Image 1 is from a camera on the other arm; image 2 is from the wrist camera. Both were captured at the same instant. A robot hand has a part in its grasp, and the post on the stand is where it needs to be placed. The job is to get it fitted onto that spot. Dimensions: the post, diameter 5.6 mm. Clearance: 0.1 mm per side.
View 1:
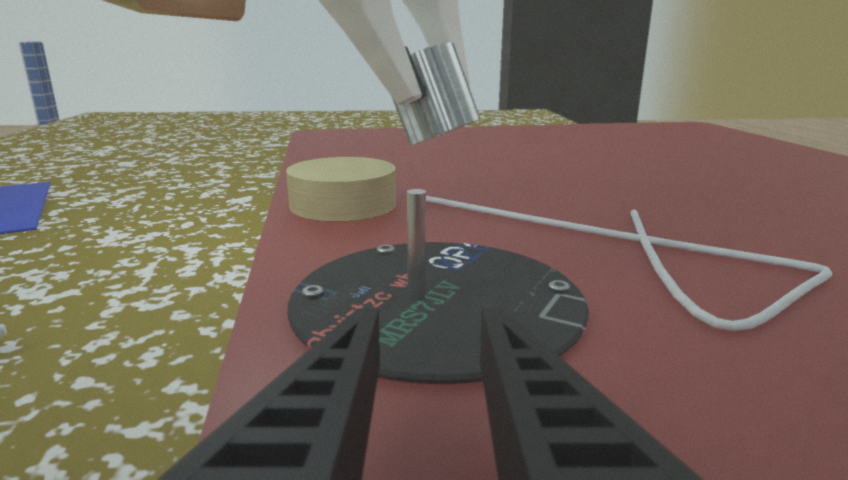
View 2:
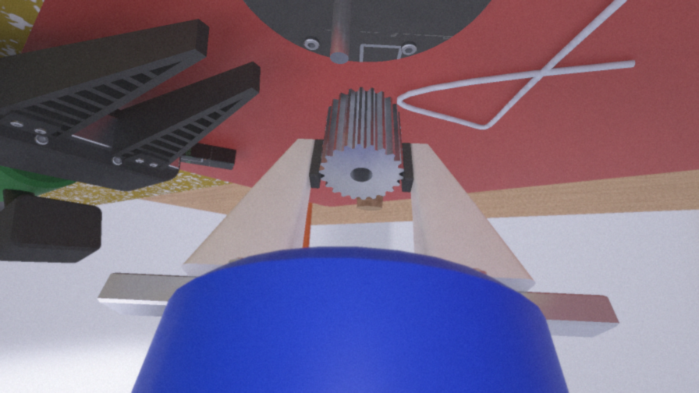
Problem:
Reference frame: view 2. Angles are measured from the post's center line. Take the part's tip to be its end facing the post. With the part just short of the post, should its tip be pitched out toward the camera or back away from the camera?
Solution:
Out toward the camera
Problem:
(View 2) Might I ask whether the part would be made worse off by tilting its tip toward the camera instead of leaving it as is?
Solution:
No
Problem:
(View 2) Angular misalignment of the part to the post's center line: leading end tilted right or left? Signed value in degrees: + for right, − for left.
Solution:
1
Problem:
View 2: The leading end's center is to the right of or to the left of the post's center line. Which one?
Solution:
Right
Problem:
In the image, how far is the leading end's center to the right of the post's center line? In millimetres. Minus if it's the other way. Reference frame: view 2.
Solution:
8.2
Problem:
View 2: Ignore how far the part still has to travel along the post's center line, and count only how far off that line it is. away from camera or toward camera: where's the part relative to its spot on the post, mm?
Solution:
away from camera, 4.9 mm
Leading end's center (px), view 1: [445, 132]
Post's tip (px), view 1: [416, 191]
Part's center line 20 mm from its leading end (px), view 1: [421, 67]
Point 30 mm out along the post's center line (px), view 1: [416, 87]
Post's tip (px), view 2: [339, 58]
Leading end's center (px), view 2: [363, 118]
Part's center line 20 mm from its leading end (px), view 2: [361, 167]
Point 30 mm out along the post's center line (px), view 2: [333, 152]
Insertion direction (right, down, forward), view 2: [0.04, -0.98, 0.21]
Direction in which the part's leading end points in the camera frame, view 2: [0.03, -0.80, 0.59]
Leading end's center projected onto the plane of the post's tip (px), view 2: [365, 69]
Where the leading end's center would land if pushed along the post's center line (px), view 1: [444, 187]
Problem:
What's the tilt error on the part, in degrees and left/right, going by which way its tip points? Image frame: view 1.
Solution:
21° right
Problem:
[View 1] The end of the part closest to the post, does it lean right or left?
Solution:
It leans right.
